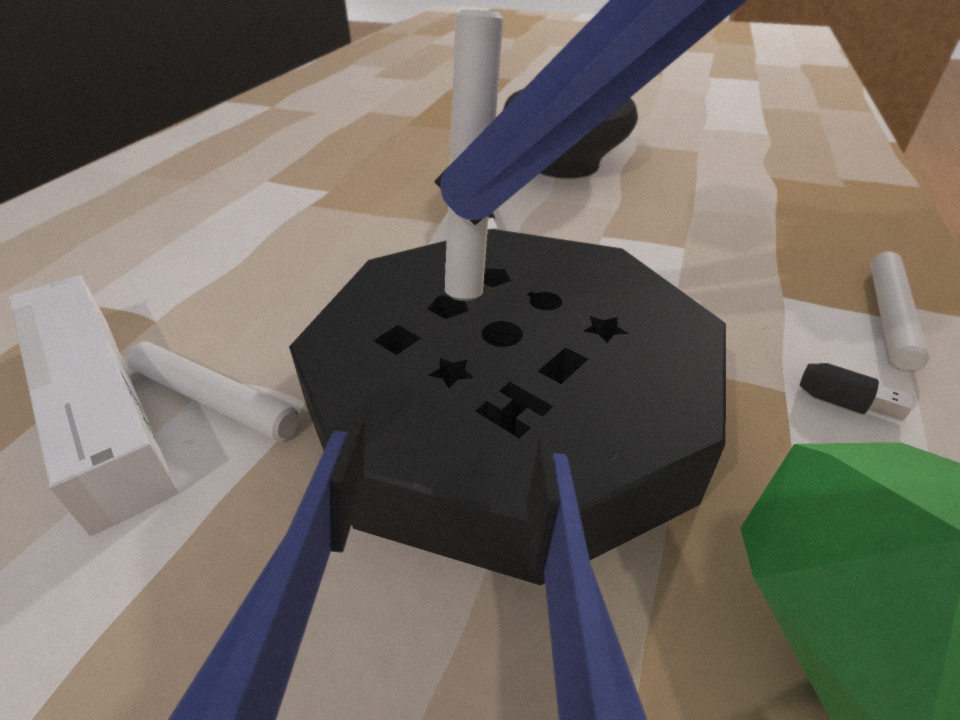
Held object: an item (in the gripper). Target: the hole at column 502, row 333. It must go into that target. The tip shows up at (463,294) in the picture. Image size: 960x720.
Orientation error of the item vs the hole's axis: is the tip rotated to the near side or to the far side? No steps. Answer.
near side
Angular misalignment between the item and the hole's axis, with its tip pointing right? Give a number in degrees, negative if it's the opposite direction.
-4.3
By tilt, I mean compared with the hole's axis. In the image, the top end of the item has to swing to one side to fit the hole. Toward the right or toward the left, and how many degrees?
Toward the left, 4.3°
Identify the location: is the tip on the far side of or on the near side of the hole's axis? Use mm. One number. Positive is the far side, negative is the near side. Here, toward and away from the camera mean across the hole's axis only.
-1
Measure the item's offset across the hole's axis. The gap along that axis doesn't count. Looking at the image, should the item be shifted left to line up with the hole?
No
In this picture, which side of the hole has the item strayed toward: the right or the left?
It has strayed toward the left.
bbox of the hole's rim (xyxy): [481, 321, 523, 346]
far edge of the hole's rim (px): (501,321)
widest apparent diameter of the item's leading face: 30 px
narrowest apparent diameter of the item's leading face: 12 px
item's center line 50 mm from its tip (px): (472,138)
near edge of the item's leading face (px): (463,300)
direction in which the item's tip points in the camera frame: [-0.07, 0.87, 0.49]
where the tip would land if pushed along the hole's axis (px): (464,334)
